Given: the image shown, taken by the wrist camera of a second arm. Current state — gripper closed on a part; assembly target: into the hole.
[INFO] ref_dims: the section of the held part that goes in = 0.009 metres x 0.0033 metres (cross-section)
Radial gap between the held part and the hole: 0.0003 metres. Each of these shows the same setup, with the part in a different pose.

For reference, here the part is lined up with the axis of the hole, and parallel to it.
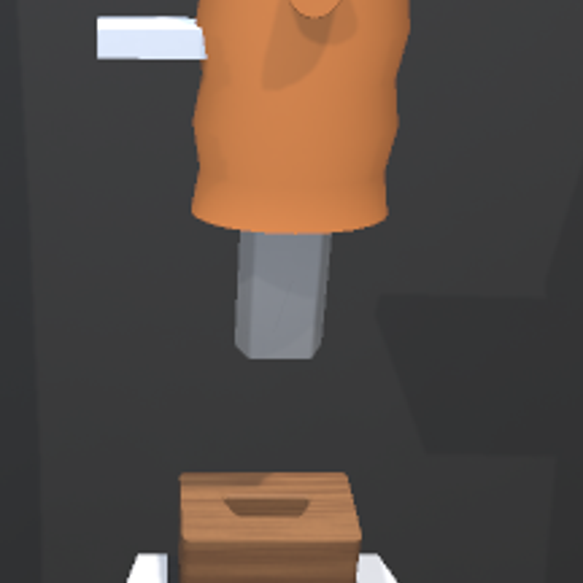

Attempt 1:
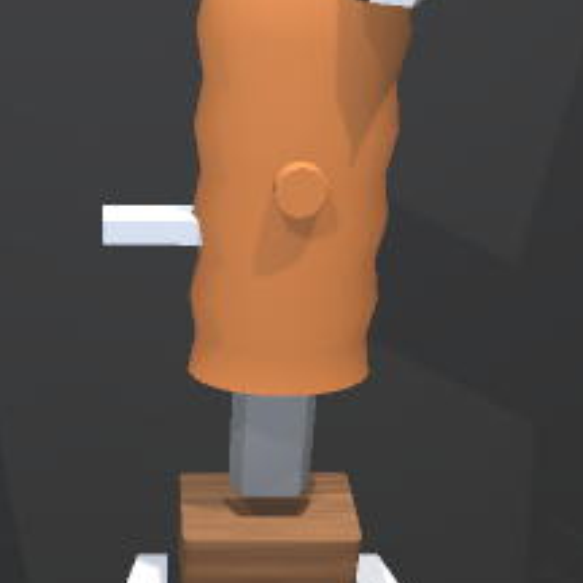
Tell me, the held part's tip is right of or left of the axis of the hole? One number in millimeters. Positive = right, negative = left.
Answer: 0

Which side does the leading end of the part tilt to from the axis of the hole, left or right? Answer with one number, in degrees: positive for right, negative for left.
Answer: 0
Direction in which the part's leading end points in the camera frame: [-0.02, 0.79, 0.62]

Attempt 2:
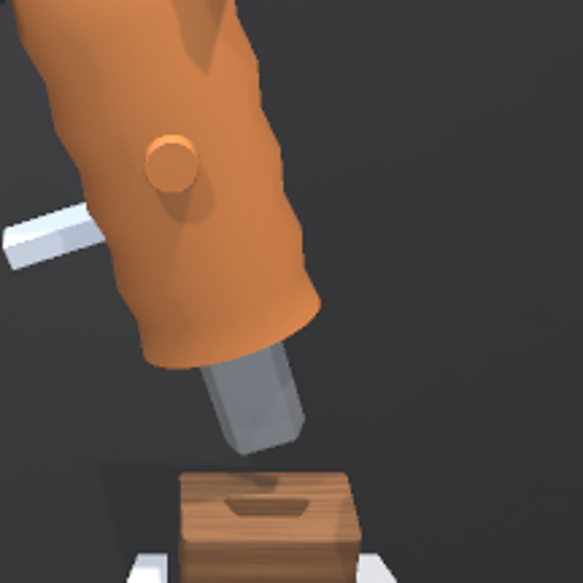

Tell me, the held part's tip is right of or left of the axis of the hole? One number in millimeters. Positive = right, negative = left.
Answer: -1

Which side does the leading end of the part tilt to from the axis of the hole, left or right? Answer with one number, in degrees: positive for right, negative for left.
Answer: 17
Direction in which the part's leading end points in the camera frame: [0.29, 0.68, 0.67]

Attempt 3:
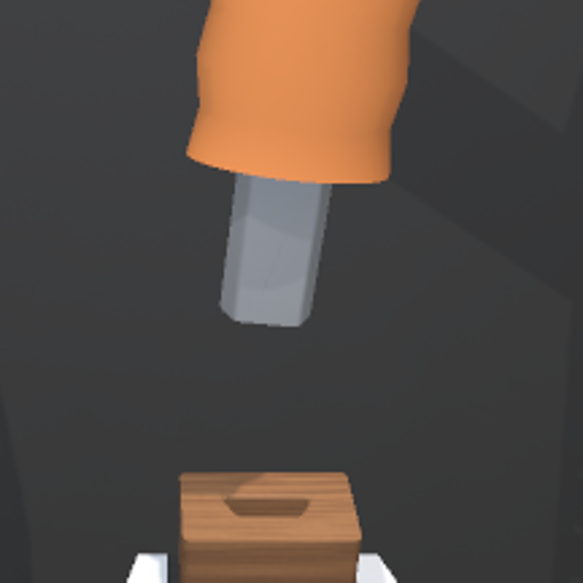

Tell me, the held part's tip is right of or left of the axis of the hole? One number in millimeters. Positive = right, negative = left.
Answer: -2

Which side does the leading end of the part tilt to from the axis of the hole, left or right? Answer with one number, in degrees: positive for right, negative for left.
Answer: -5
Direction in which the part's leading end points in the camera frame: [-0.10, 0.83, 0.55]
